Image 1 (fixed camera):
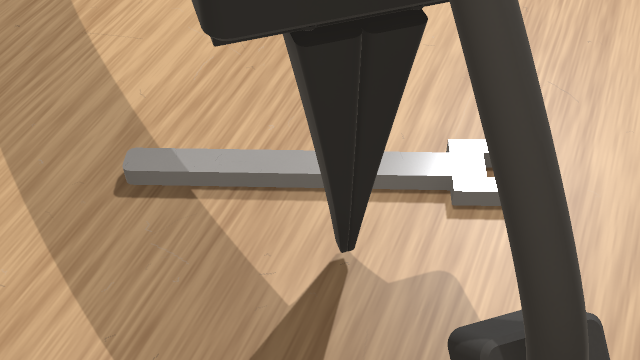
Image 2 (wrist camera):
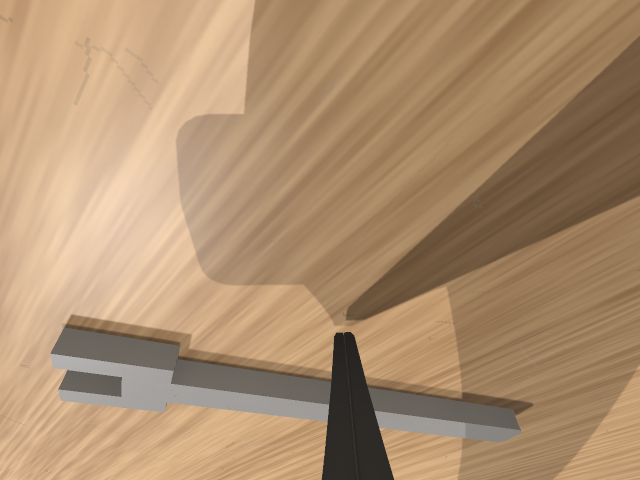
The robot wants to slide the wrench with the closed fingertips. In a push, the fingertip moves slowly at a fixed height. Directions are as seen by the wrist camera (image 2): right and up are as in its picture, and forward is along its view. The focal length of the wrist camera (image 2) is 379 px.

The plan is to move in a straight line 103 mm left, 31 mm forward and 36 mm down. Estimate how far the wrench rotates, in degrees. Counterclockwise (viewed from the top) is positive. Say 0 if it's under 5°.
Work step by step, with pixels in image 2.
The push goes from (343, 336) to (80, 407).
In image 2, it goes mostly left.
The center of mass is at (300, 398).
The push's line passes above the center of mass.
Pushing left, above the center of mass, turns it counterclockwise.
Answer: 24
